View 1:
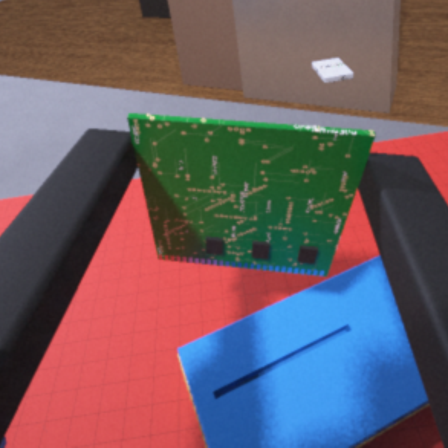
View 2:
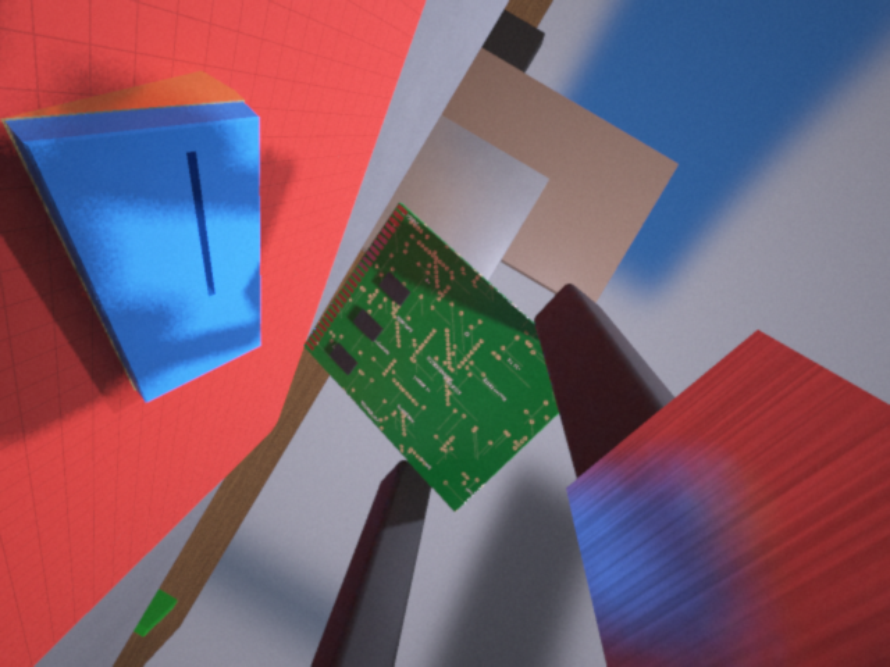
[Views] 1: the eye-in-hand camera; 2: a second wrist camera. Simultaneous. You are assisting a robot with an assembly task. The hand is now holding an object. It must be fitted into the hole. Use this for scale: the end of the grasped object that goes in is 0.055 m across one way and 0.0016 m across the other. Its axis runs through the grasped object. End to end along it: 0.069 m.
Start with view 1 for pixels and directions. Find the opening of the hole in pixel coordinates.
(285, 359)

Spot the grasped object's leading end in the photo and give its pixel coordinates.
(241, 266)

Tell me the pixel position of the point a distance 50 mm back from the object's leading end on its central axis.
(245, 174)

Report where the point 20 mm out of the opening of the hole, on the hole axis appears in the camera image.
(290, 340)

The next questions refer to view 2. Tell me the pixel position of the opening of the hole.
(203, 235)

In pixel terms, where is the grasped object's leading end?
(348, 279)

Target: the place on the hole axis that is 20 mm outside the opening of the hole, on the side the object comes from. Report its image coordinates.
(242, 278)

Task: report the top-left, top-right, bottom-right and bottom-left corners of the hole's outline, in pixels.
(186, 152), (196, 151), (215, 294), (208, 296)

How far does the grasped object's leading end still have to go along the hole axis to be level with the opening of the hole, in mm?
40.9 mm

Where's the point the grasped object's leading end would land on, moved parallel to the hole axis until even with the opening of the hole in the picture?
(265, 195)

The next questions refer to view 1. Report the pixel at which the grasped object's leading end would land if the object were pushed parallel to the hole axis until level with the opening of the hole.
(238, 314)

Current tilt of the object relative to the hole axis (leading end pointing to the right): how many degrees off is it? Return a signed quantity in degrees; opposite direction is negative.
0

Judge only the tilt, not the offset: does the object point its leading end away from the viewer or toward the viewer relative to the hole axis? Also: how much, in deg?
0°

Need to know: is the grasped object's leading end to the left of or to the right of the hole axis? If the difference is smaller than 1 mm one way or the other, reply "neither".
left

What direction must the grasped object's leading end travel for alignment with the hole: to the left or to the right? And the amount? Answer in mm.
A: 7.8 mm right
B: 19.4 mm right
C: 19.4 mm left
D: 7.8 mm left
B

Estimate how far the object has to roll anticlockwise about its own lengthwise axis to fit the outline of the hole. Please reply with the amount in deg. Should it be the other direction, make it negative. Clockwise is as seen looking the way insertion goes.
29

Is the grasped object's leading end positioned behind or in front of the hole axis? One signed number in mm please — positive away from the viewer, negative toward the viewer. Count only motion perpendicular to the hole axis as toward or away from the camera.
11.3

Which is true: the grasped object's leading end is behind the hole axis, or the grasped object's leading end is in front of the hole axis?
behind
